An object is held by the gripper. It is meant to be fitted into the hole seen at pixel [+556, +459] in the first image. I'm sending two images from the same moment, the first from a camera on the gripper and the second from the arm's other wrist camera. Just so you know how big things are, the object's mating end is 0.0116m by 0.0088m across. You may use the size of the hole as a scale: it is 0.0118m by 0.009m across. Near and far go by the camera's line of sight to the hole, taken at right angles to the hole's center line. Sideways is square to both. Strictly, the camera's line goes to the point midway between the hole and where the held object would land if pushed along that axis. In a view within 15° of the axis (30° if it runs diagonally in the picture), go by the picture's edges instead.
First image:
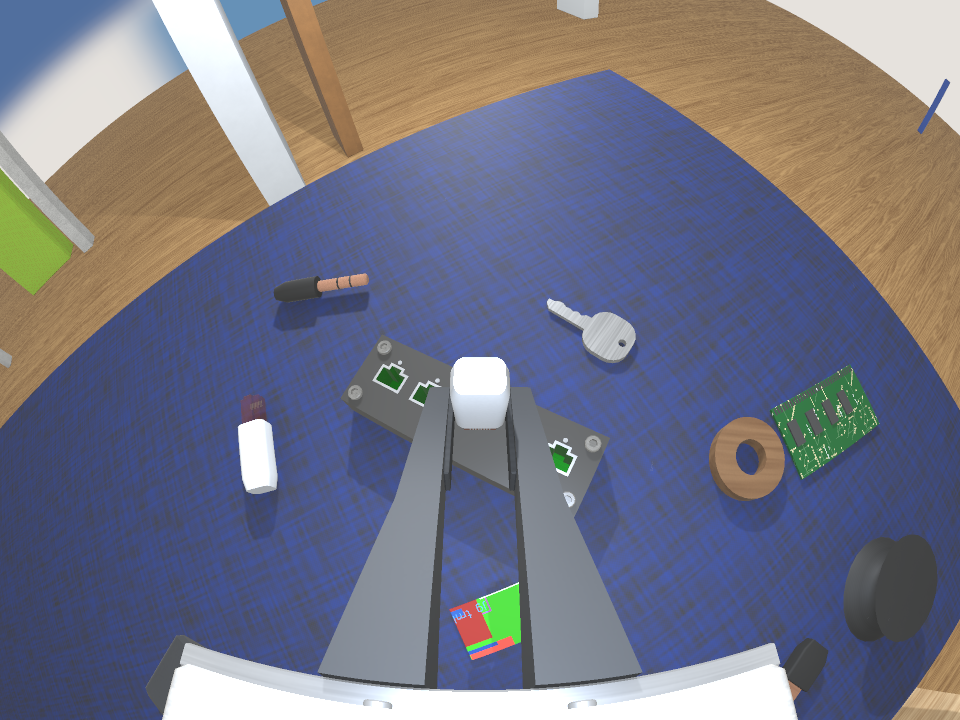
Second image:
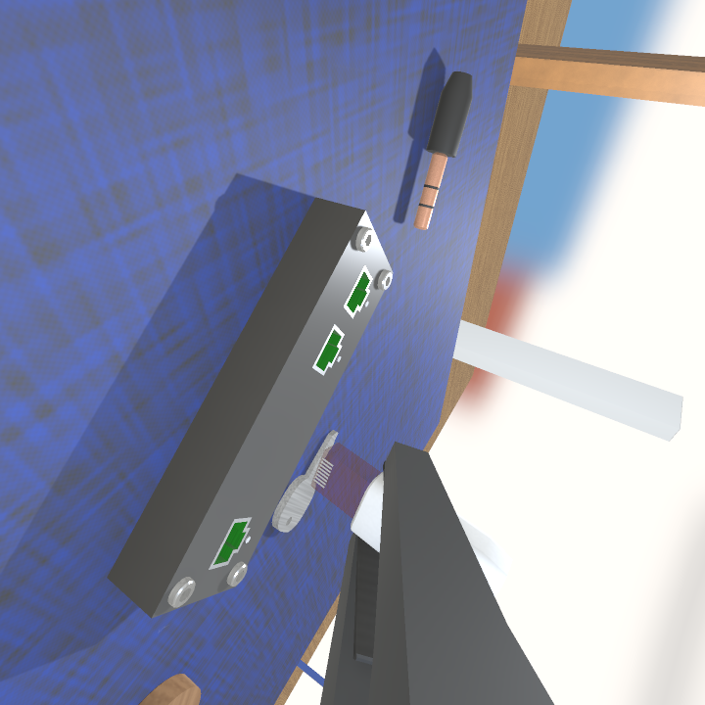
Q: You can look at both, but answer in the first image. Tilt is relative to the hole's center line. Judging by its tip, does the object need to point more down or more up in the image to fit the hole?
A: down
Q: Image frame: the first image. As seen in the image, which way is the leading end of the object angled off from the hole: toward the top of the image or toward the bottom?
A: top
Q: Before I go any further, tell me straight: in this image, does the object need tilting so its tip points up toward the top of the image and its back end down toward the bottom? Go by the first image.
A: No
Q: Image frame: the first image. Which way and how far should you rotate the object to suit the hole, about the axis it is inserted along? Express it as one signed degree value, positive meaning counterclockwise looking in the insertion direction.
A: -28°
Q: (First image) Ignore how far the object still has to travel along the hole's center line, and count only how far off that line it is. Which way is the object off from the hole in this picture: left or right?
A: left
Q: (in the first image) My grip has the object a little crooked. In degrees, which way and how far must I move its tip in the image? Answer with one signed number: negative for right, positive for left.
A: -6°
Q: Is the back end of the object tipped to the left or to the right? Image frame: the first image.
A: right
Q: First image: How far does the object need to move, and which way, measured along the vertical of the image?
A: 11.9 mm toward the bottom
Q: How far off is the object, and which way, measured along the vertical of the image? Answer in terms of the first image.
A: 11.9 mm toward the top
